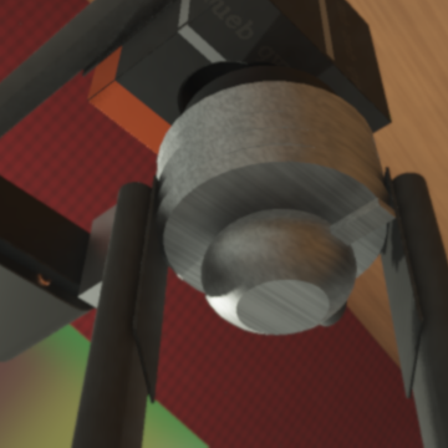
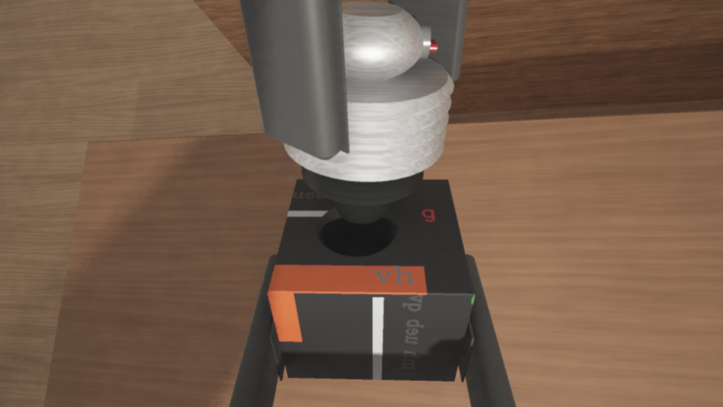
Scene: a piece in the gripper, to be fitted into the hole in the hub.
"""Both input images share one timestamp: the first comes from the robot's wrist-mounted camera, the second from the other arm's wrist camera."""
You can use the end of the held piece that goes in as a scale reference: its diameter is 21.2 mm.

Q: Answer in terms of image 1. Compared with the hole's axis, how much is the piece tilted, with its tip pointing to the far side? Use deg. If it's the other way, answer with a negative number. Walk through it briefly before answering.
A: If it were straight, the piece would be seen about 39° from end-on
It's seen about 40° from end-on
Its back end leans 40 - 39 = 1° to the far side, so its tip points to the near side
Final answer: -1

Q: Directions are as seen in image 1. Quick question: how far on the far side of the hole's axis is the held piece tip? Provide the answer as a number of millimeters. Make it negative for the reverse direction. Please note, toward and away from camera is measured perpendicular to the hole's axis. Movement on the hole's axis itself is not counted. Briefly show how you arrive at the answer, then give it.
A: Image 1: tip at (258, 87), hole at (229, 102)
Image 2: tip at (361, 208), hole at (357, 227)
Let g be the gap along the axis, d the offset away from image 1's camera, and s the offset to the right in image 1
s ≈ 6.9 mm
In image 1 it looks -3.5 mm out along the axis: 0.64 g + 0.77 d - 0.02 s = -3.5
In image 2 it looks 5.9 mm out along the axis: 0.74 g - 0.47 d + 0.48 s = 5.9
Solving: g = 0.5 mm, d = -4.8 mm
Final answer: -4.8

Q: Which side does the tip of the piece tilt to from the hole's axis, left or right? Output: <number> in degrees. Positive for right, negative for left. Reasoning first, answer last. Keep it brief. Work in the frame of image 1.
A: Tip at (258, 87)
50 mm back along its center line: (278, 267)
If it were straight, that would be at (263, 264)
The difference has a component of 14.8 px right
At about 5.67 px/mm, that's 14.8 / 5.67 = 2.6 mm
Its back end leans asin(2.6 / 50) = 3° that way, so its tip points left
Final answer: -3

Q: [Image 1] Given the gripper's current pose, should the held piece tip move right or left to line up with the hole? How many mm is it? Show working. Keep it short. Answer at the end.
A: Tip at (258, 87), hole at (229, 102)
Gap along the axis ≈ 0.5 mm
Pushed straight in, it lands at (258, 86)
Its miss has a component of 29.8 px right
Scale that way ≈ 4.31 px/mm
Offset = 29.8 / 4.31 = 6.9 mm
Final answer: 6.9 mm left
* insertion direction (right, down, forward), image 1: [0.01, -0.62, 0.78]
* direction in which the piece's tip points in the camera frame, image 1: [-0.04, -0.63, 0.77]
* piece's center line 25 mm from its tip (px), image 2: (363, 137)
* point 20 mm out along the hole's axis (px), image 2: (355, 172)
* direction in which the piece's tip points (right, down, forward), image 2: [-0.03, 0.80, 0.60]
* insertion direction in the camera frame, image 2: [0.02, 0.78, 0.62]
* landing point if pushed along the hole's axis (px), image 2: (361, 209)

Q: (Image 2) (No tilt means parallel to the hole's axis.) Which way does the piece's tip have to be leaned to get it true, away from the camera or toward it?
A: Away

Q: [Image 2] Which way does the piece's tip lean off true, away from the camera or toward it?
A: Toward
